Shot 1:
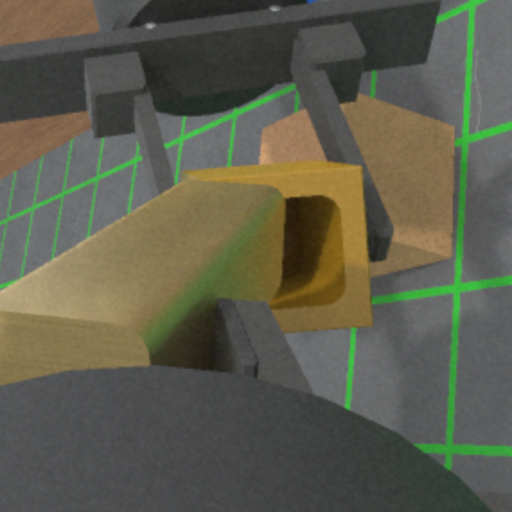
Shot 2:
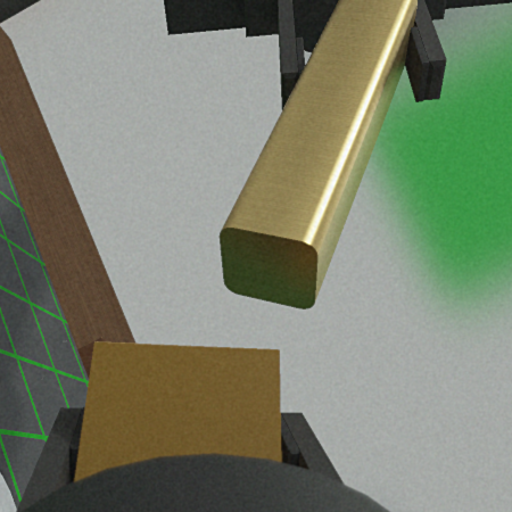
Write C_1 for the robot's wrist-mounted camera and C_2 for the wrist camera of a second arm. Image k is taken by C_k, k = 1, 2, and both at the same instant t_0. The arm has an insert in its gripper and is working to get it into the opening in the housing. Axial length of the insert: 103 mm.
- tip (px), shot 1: x=226, y=237
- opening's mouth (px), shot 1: x=287, y=253
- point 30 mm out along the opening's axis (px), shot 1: x=318, y=271
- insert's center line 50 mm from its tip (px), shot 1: x=165, y=298
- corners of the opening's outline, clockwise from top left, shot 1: x=228, y=202, x=339, y=193, x=347, y=303, x=236, y=312
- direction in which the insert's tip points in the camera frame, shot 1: [0.31, -0.13, 0.94]
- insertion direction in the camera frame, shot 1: [-0.01, -0.04, 1.00]
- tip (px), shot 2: x=267, y=269
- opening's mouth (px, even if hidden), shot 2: x=187, y=386
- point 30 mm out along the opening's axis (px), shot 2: x=194, y=273
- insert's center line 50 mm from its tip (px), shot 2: x=328, y=133
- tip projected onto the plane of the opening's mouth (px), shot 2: x=268, y=373
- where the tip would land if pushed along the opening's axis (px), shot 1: x=210, y=225
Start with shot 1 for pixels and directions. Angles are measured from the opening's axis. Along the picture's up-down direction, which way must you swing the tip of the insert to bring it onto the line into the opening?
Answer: Downward
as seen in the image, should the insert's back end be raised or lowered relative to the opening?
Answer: it should be raised.
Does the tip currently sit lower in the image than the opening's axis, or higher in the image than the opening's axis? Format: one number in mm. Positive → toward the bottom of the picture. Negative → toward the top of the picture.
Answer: -6.1
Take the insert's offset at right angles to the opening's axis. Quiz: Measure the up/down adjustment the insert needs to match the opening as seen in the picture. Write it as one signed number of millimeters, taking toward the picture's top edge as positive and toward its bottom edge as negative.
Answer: -6.1 mm
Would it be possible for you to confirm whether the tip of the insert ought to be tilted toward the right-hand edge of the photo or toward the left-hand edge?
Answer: It ought to be tilted toward the left-hand edge.
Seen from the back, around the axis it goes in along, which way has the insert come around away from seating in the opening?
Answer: Clockwise
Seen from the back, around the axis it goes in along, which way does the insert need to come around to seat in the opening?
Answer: Counterclockwise
